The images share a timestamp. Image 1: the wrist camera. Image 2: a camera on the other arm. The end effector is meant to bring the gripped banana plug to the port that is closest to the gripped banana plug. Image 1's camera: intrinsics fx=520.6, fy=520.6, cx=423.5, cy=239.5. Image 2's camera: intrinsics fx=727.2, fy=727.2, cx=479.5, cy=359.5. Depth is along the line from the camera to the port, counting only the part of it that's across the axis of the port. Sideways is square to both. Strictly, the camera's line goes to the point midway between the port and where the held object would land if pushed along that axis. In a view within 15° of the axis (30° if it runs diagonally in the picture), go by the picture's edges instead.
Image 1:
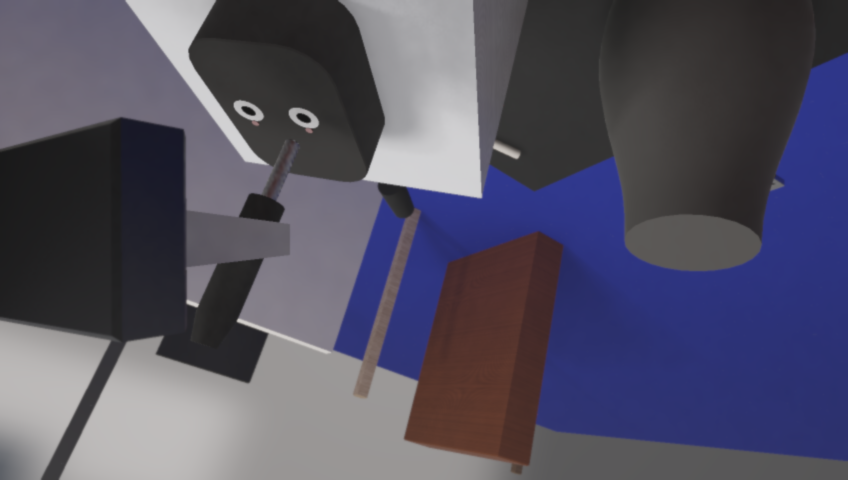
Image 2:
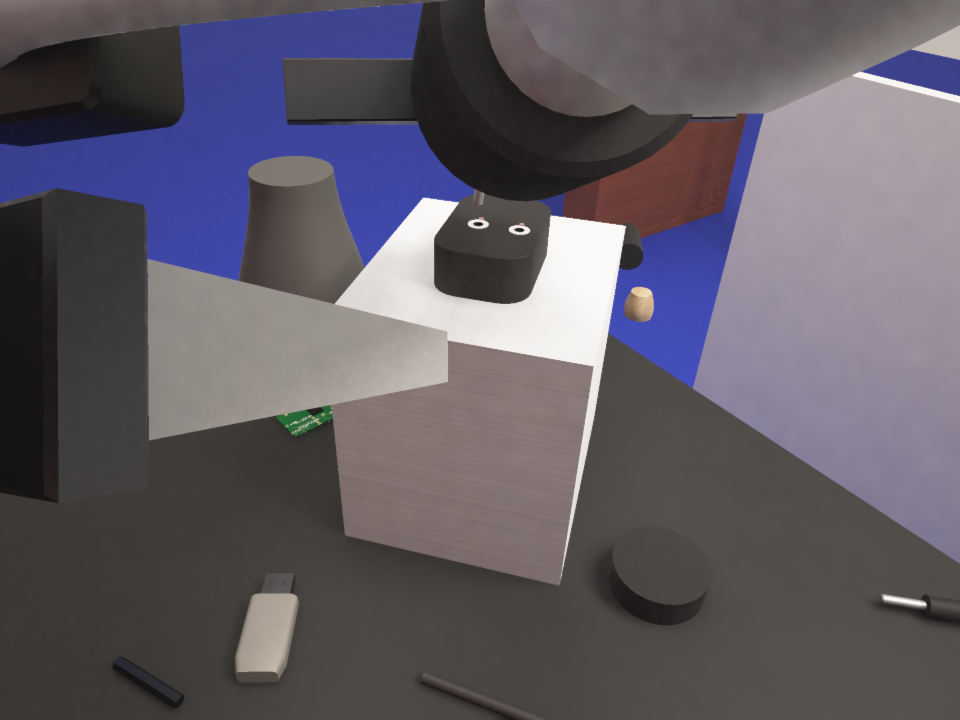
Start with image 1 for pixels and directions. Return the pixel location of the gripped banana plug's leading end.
[293, 141]

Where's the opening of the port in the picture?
[303, 118]

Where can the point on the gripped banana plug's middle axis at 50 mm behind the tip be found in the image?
[213, 323]

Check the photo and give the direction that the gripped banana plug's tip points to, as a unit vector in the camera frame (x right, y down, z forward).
[0.29, -0.90, 0.31]

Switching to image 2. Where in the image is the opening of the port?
[478, 224]

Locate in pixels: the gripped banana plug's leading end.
[477, 204]

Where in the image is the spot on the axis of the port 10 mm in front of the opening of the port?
[479, 200]

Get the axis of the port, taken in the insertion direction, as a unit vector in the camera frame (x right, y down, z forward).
[-0.04, 0.82, 0.58]

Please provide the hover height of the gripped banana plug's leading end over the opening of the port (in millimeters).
8.4 mm

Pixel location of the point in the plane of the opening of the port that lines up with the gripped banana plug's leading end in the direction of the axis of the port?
[476, 224]

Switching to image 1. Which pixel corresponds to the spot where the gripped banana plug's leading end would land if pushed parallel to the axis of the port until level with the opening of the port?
[304, 116]

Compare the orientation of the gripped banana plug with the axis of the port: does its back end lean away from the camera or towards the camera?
away

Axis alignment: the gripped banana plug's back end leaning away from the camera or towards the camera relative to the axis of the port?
away

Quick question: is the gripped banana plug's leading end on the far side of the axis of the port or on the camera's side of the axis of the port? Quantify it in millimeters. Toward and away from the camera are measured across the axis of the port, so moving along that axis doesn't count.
camera's side, 0.7 mm

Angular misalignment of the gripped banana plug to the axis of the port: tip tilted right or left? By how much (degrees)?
right, 1°
